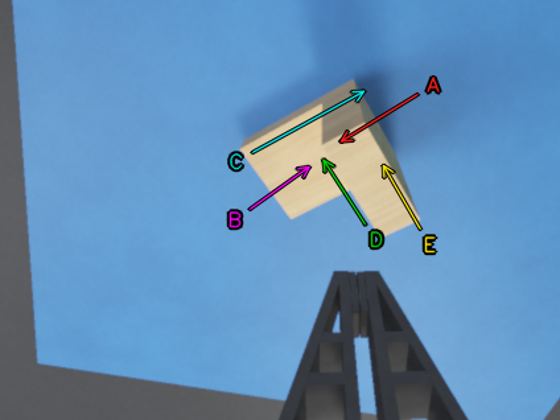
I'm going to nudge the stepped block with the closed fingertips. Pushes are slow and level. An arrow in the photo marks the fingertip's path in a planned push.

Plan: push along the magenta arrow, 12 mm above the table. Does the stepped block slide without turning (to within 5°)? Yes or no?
Yes

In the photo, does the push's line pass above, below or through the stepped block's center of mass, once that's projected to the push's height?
Through it

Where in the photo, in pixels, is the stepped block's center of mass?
(343, 154)

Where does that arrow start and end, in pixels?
From (249, 209) to (309, 167)
